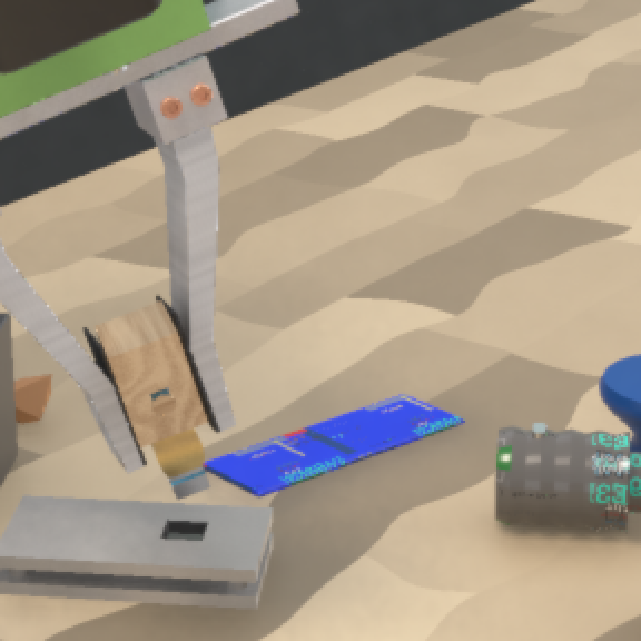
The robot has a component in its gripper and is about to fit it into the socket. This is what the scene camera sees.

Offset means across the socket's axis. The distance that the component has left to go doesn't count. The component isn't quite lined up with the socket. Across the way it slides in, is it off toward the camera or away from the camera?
away
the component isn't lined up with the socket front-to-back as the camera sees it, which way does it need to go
forward, toward the camera
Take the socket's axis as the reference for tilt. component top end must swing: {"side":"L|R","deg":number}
{"side":"R","deg":15}
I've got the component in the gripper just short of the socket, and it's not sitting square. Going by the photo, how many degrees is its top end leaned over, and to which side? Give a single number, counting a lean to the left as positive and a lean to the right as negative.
15°
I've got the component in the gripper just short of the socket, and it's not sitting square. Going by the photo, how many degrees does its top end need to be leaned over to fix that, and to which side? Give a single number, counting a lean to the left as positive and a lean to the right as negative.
-15°
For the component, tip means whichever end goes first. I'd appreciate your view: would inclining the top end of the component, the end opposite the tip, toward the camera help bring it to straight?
No
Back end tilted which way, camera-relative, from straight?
Toward the camera.
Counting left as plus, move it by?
2 mm
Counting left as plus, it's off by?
-2 mm
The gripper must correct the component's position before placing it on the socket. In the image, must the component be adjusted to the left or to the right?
To the left
